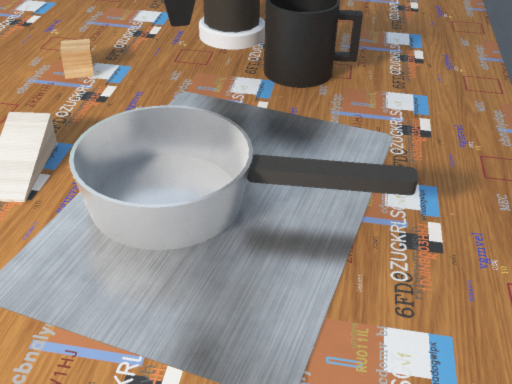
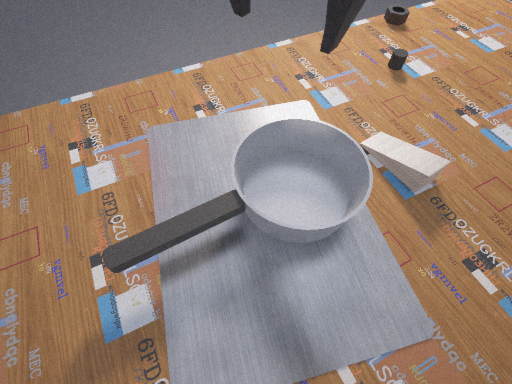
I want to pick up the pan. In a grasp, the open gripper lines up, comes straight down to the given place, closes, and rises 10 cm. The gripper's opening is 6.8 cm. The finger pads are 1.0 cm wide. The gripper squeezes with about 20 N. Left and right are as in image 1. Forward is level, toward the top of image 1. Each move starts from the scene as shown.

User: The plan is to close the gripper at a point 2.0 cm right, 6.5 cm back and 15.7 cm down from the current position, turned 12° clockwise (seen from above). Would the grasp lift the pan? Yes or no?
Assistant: No

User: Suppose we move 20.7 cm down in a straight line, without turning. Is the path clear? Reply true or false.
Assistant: false
